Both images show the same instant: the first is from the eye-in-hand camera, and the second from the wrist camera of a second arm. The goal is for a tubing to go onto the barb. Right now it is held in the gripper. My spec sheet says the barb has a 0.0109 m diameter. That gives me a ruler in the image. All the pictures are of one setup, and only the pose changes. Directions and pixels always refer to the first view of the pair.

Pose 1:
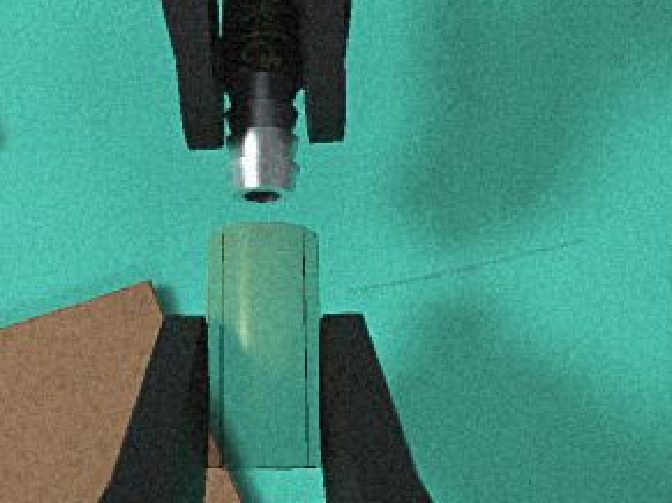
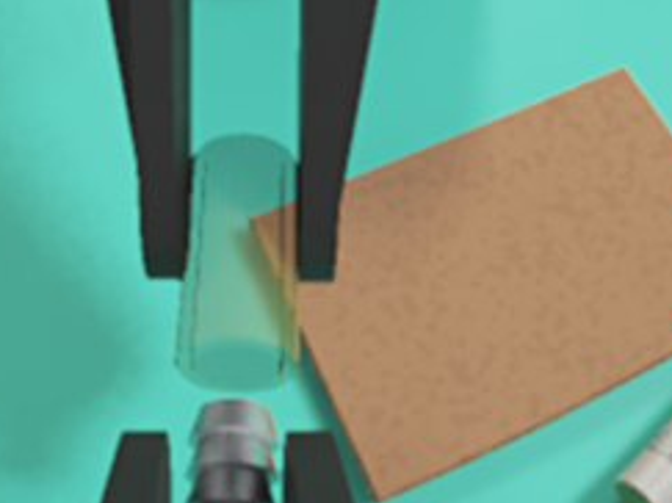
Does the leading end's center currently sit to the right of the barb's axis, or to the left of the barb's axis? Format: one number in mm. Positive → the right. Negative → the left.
0
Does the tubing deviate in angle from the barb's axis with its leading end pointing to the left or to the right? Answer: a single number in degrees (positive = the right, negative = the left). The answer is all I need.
0.0
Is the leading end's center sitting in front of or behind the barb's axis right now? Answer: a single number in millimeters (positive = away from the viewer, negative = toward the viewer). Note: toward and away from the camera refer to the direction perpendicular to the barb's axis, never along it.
0
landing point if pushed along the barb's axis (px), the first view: (262, 196)

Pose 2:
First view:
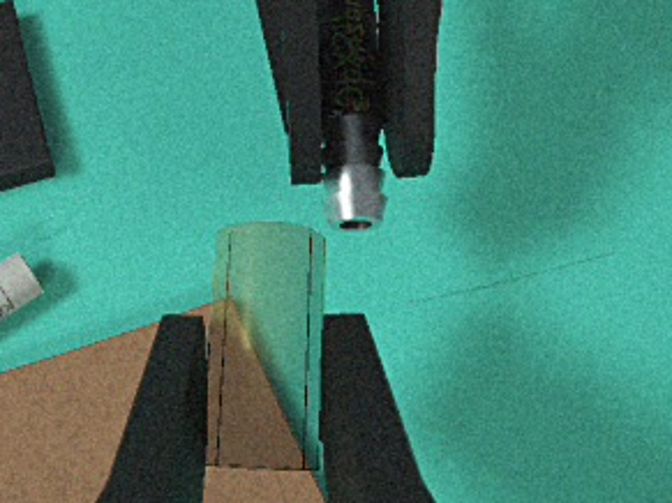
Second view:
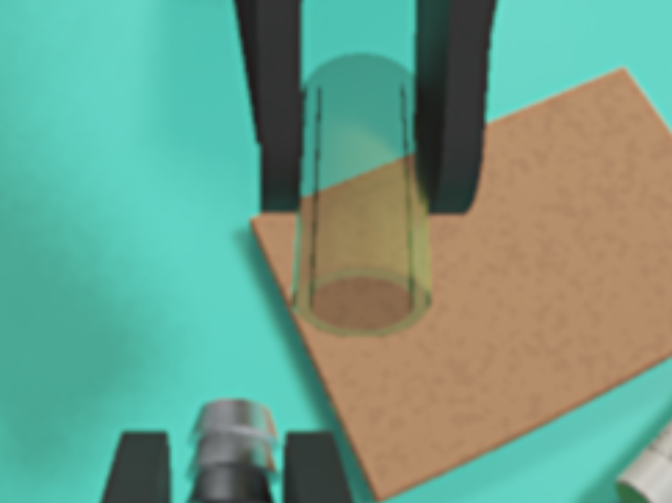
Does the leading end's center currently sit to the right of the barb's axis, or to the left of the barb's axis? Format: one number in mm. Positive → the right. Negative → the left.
-13
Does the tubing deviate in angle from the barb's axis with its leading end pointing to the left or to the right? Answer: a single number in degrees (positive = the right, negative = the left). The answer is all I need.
3.0
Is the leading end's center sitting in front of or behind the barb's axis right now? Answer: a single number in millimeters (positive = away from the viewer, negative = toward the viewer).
-16
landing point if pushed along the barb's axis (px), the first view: (270, 195)
